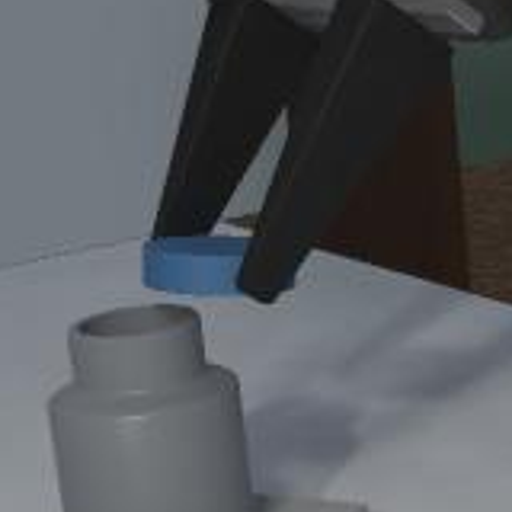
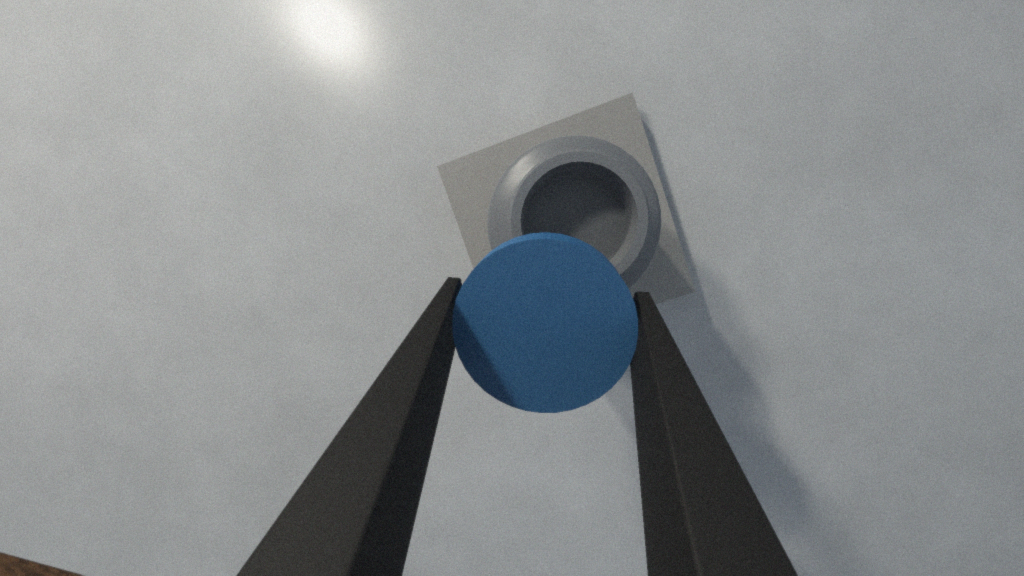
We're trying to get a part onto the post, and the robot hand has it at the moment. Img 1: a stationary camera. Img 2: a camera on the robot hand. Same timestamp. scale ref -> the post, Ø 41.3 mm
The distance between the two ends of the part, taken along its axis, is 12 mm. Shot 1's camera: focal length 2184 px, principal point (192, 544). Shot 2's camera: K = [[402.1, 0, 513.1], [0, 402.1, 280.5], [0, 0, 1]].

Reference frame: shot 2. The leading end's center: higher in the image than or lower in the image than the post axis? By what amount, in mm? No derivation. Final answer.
lower, 26.8 mm
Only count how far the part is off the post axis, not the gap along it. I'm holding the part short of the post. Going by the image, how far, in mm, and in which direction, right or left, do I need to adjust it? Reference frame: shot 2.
9.8 mm, right
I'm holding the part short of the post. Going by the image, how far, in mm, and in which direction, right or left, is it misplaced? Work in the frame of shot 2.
9.8 mm, left
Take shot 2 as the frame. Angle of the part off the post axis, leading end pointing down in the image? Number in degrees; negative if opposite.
-9
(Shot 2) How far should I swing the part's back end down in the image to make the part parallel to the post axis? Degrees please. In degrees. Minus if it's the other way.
-9
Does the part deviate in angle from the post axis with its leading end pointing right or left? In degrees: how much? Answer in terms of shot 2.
right, 2°
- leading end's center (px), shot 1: (219, 284)
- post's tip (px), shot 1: (133, 321)
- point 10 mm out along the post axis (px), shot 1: (128, 289)
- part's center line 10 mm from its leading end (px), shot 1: (219, 252)
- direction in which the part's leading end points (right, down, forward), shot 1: [-0.01, 0.96, 0.26]
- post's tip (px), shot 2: (578, 221)
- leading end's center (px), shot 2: (544, 315)
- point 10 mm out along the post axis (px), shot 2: (582, 219)
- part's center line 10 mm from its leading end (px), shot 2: (543, 328)
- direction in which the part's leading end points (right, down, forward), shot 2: [0.10, -0.25, 0.96]
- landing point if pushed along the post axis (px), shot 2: (544, 311)
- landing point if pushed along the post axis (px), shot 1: (221, 304)
